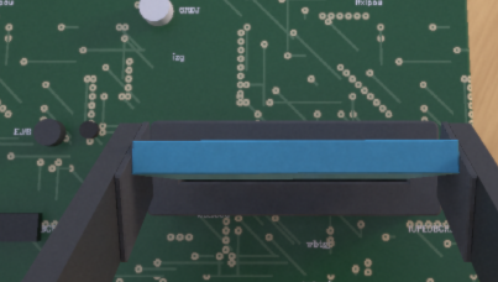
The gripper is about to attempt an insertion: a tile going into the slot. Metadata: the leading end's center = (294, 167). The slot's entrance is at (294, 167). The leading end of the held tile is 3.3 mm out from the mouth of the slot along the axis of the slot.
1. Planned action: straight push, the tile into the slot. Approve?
Yes. It's lined up and straight, so slide it straight in.
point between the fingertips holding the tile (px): (295, 159)
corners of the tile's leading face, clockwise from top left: (181, 156), (407, 155), (408, 178), (180, 179)
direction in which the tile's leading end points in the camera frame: [0.00, 0.20, 0.98]
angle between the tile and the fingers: 27°
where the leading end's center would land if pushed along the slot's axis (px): (294, 167)
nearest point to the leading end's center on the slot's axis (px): (294, 167)
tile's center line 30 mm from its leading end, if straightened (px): (295, 160)
